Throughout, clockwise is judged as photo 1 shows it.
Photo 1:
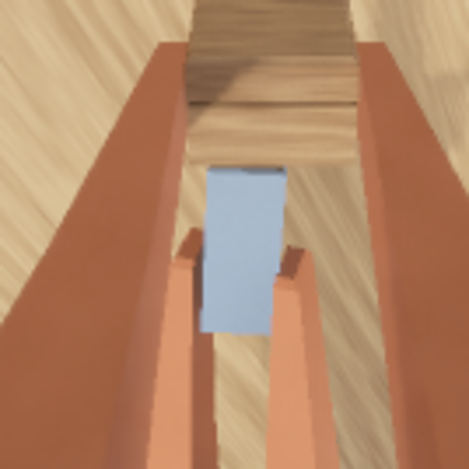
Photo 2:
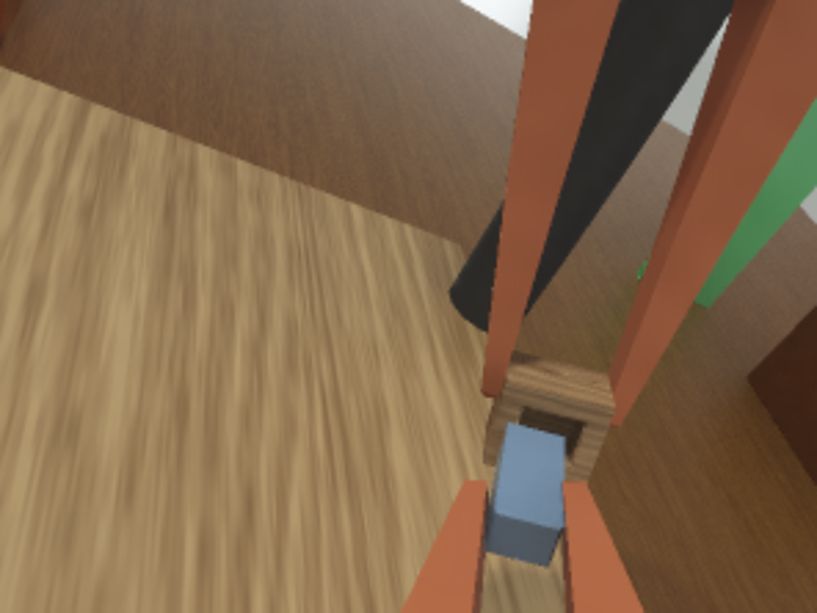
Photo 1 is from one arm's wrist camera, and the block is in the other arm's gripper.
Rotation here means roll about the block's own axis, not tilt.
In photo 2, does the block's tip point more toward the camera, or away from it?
away
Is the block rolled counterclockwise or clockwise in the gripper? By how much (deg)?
counterclockwise, 14.8°
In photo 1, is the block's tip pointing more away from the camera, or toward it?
toward
